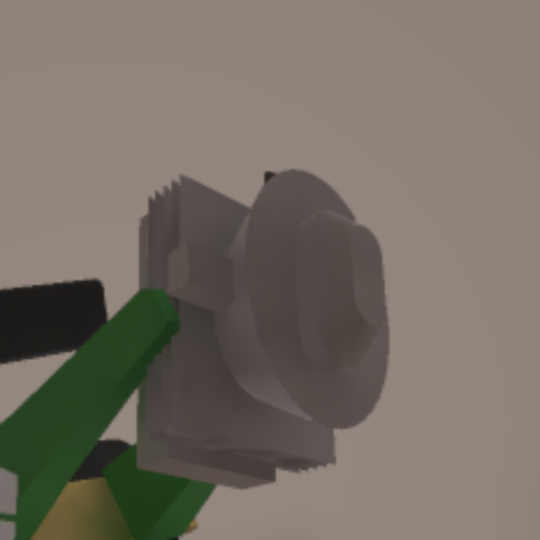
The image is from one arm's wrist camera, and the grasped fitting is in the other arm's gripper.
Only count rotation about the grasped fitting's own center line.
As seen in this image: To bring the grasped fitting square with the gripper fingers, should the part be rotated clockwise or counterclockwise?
counterclockwise

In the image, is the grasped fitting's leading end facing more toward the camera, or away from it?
toward

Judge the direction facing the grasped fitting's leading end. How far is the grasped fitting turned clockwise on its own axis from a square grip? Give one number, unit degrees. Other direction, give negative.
16.1
